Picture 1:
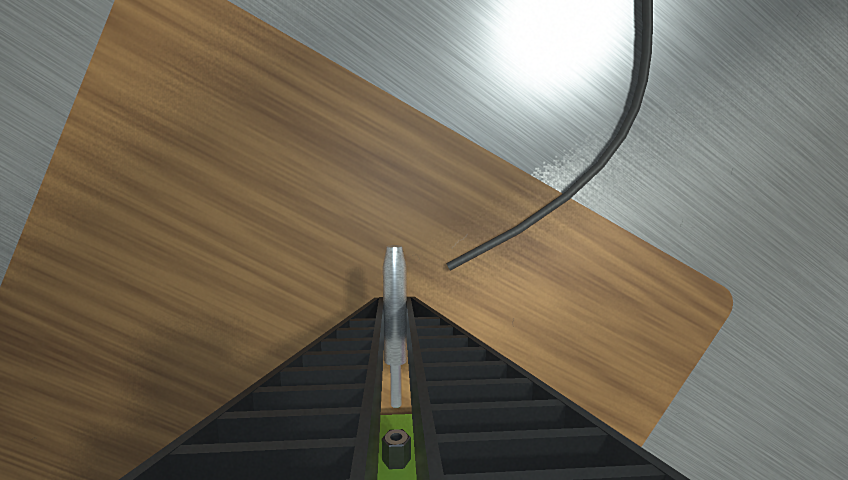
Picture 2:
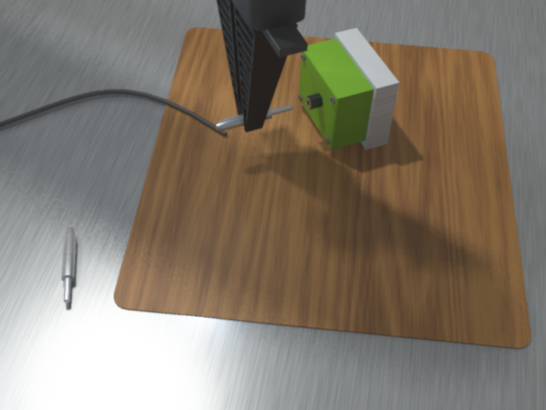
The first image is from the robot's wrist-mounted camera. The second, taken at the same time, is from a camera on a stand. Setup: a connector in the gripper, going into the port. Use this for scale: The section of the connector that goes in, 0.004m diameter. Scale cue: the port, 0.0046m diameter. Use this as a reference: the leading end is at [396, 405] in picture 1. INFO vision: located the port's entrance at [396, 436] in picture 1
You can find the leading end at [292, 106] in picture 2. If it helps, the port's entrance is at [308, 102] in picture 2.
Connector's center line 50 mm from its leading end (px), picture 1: [394, 273]
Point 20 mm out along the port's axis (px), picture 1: [395, 387]
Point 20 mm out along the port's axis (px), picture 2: [283, 109]
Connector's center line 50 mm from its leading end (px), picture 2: [229, 123]
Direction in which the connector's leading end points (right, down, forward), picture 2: [0.92, -0.27, 0.27]
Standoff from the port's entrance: 13 mm
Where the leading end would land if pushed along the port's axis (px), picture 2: [308, 102]
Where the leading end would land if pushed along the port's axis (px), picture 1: [396, 436]
